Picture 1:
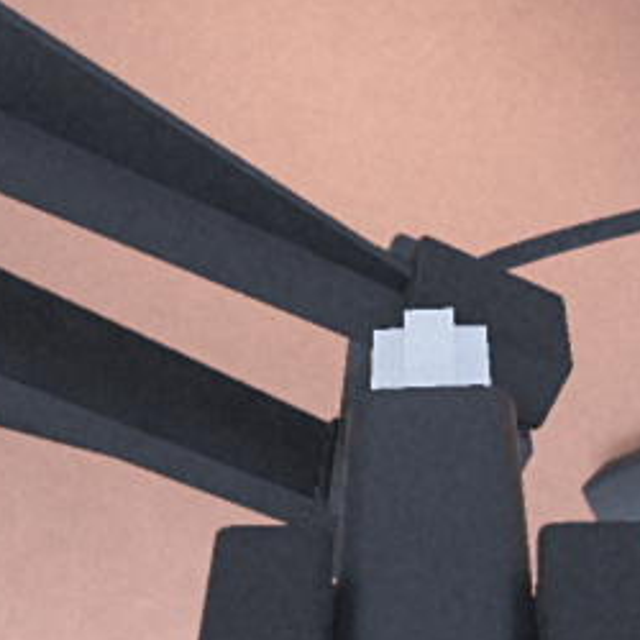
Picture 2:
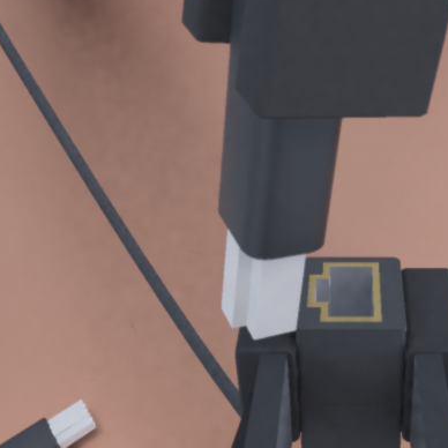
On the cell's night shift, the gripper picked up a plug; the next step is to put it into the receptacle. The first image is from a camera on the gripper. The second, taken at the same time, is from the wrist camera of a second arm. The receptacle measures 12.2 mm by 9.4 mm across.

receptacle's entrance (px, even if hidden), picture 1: (430, 478)
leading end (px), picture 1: (431, 353)
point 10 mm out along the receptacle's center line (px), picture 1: (430, 524)
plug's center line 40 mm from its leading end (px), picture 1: (435, 614)
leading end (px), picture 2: (260, 311)
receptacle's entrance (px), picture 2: (351, 290)
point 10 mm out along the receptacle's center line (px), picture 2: (351, 240)
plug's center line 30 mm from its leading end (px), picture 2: (279, 135)
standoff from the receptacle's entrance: 1.2 mm
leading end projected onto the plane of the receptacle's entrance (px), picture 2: (261, 317)
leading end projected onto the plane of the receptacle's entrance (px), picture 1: (431, 349)

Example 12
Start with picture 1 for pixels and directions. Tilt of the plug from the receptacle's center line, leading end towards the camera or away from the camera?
towards

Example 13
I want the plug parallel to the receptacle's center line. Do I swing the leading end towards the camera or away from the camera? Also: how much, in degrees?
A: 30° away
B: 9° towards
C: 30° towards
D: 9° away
D

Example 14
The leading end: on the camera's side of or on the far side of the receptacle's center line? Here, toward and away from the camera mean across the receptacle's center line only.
camera's side

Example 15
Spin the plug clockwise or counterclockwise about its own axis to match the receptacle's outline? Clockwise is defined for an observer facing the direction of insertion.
clockwise

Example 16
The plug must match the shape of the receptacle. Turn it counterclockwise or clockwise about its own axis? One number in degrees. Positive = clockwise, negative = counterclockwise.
27

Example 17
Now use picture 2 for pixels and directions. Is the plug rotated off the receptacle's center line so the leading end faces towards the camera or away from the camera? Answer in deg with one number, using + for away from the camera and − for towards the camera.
-3
